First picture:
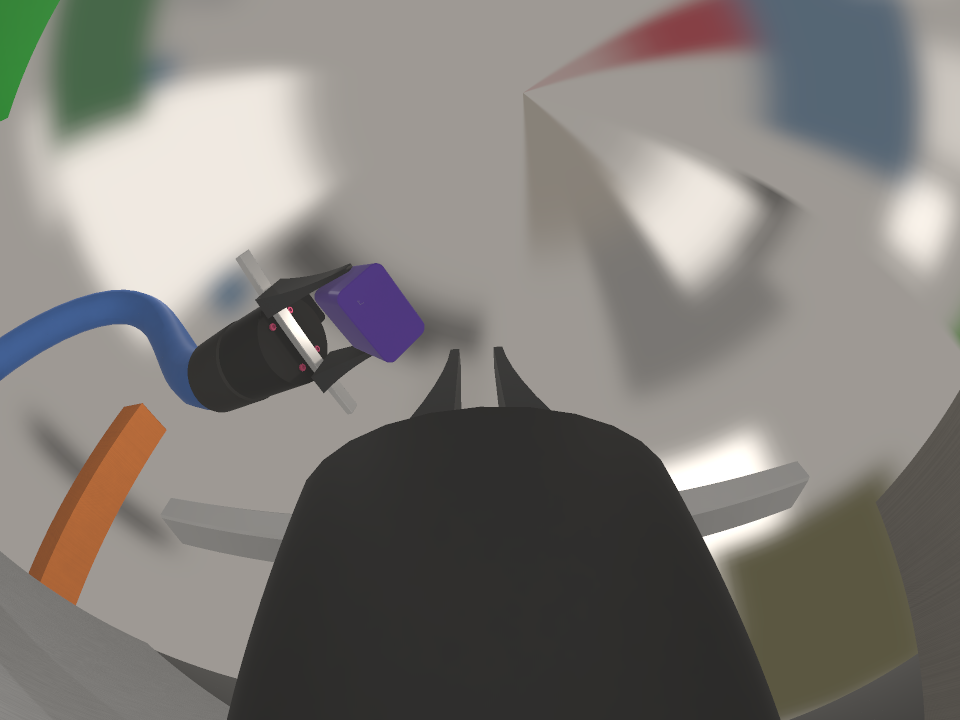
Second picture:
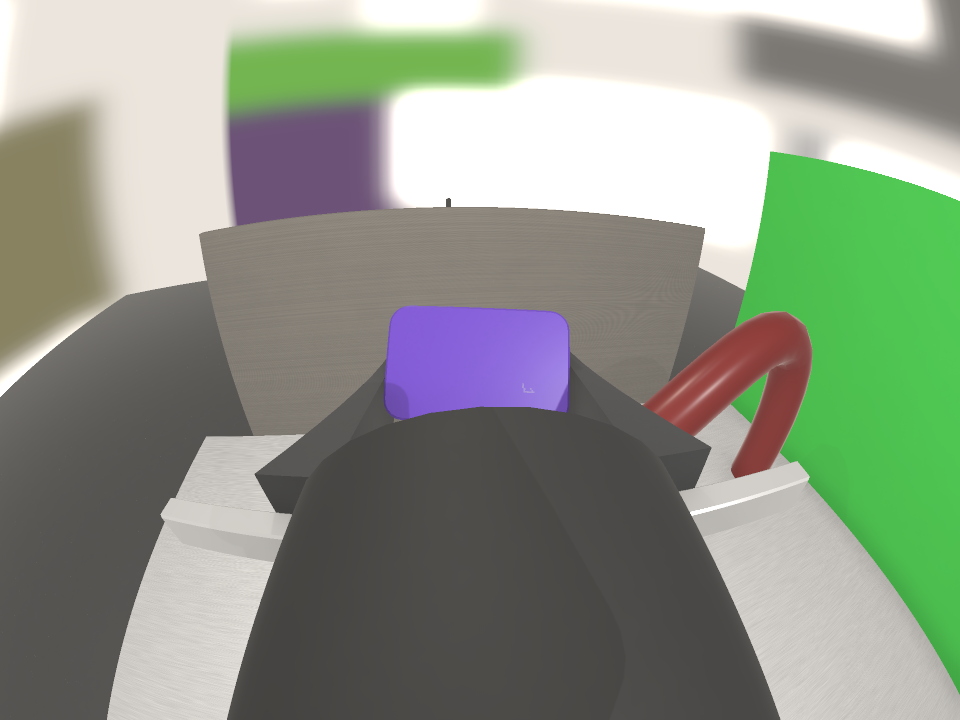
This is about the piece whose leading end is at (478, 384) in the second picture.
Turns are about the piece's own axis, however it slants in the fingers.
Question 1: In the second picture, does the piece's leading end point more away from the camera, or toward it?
Away
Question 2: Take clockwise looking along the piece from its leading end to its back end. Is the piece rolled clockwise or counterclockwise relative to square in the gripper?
Counterclockwise
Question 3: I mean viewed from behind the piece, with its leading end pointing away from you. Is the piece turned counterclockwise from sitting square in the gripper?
No
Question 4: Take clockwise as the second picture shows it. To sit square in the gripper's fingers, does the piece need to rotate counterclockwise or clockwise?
Counterclockwise
